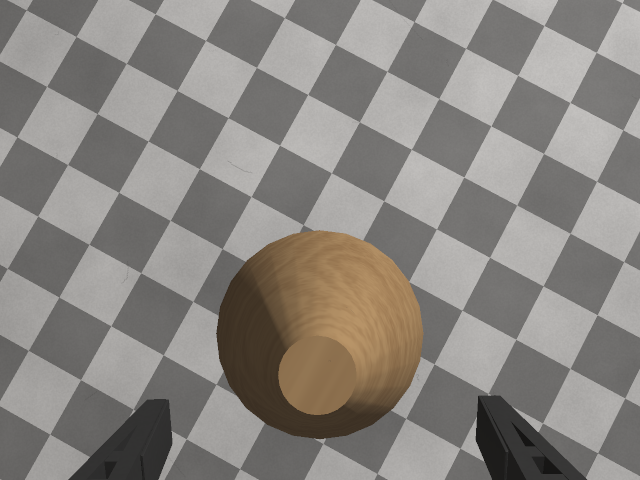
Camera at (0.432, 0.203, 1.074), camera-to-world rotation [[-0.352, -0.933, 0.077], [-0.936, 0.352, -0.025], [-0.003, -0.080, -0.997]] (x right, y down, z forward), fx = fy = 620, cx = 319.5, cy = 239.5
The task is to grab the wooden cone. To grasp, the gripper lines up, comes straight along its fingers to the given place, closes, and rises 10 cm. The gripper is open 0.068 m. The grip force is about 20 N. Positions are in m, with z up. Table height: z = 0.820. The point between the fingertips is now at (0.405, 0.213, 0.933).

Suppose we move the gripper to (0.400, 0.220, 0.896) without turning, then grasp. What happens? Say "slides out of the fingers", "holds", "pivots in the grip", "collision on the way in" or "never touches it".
slides out of the fingers
